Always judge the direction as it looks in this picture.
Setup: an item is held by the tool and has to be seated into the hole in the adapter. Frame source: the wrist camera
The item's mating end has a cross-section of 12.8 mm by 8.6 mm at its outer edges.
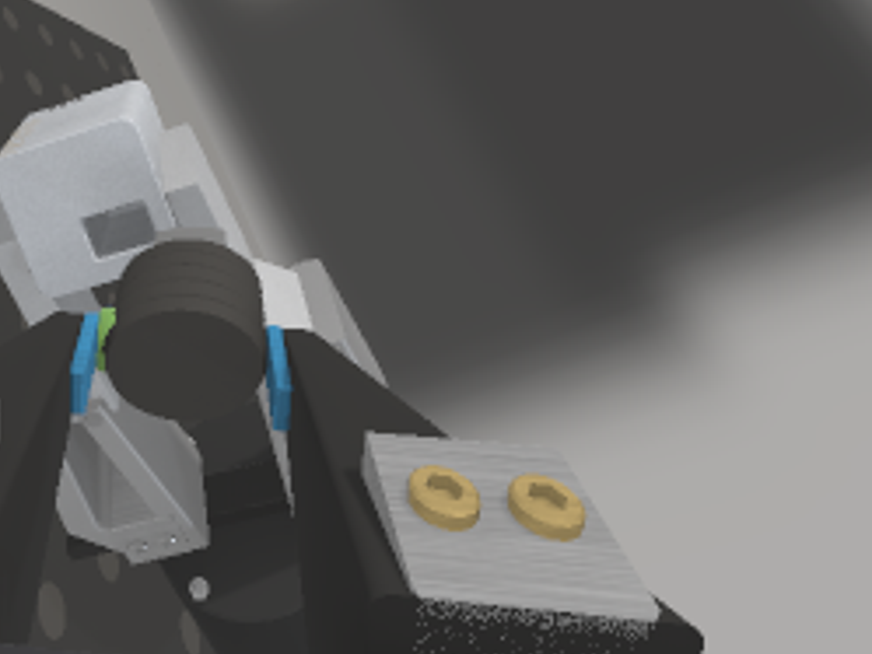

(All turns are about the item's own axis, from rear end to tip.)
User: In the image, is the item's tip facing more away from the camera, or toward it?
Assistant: away
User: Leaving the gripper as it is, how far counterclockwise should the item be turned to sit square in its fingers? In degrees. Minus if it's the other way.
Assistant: -6
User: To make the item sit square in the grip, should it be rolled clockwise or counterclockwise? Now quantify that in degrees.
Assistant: clockwise, 6°
